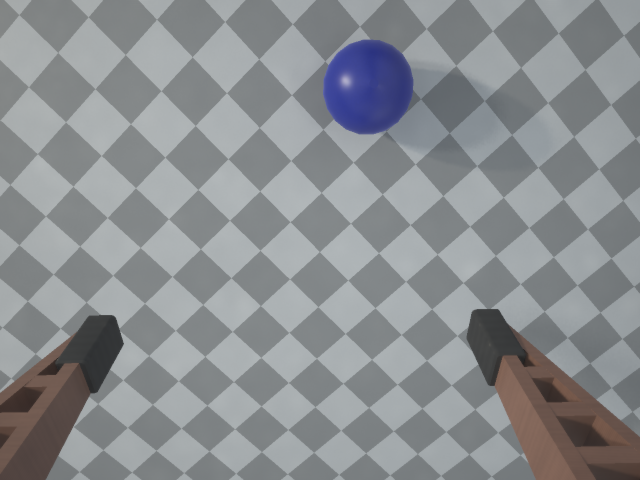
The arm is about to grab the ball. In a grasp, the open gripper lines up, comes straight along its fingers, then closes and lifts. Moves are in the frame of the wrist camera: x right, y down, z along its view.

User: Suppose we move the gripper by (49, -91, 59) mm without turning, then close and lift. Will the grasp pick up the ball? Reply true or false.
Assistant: true

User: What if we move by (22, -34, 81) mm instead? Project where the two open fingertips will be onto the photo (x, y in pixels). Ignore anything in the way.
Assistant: (248, 221) and (455, 218)

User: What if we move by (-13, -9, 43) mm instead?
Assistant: (139, 282) and (395, 278)
